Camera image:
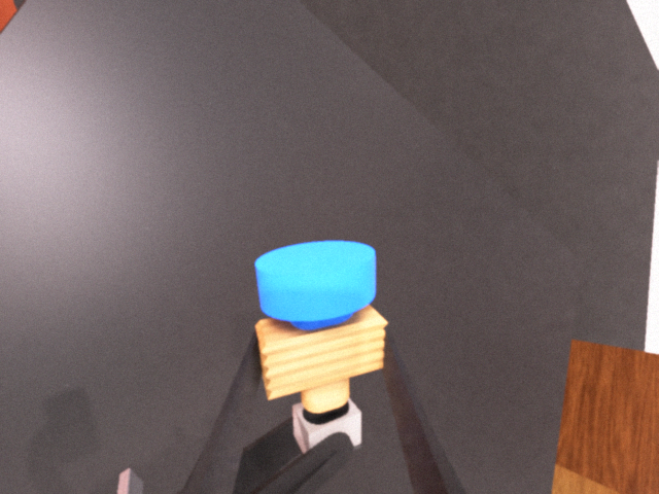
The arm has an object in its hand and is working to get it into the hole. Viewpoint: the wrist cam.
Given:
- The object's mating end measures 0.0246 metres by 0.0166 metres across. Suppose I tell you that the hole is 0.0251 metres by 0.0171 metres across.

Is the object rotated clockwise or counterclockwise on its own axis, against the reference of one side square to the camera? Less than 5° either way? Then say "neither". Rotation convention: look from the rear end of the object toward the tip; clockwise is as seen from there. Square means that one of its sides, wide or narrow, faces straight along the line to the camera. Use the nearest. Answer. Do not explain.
counterclockwise
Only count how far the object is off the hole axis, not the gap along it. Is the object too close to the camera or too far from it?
Too close
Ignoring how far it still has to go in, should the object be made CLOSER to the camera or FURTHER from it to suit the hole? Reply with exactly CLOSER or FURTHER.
FURTHER
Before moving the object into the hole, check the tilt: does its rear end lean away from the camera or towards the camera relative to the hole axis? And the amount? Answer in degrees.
3.2° towards
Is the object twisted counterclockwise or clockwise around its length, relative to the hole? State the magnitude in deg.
8.5° clockwise
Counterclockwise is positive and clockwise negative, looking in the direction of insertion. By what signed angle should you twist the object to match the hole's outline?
+8.5°
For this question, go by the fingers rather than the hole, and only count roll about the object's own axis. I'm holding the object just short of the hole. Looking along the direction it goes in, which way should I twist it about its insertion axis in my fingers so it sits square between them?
Clockwise
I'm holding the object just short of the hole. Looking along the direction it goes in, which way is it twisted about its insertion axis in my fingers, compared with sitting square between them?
Counterclockwise
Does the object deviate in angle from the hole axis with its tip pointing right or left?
right
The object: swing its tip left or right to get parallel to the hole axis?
left
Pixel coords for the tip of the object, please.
(325, 398)
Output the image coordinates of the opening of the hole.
(326, 408)
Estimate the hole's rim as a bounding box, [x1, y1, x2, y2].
[303, 395, 348, 423]
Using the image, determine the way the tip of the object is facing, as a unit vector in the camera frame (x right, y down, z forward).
[0.05, 0.95, 0.31]
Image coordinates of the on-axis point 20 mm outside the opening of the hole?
(325, 376)
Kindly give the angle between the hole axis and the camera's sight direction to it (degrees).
49.0
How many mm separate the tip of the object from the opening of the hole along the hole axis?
11.0 mm
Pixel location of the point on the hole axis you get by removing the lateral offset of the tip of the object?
(325, 391)
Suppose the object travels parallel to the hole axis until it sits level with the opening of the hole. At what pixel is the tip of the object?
(326, 416)
